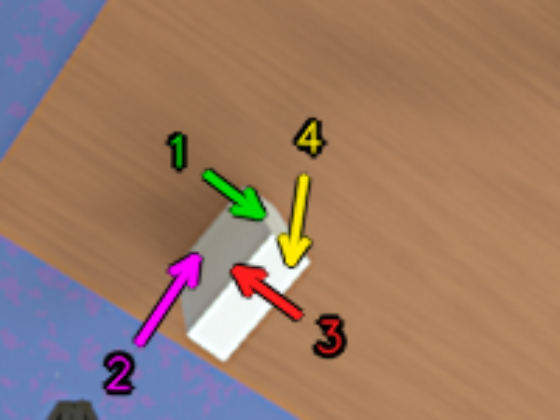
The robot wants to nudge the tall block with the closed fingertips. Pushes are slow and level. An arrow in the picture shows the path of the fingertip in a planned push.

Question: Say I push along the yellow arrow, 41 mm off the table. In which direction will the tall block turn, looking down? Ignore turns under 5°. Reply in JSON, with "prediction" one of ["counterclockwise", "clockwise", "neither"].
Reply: {"prediction": "clockwise"}

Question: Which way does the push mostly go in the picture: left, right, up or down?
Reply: down
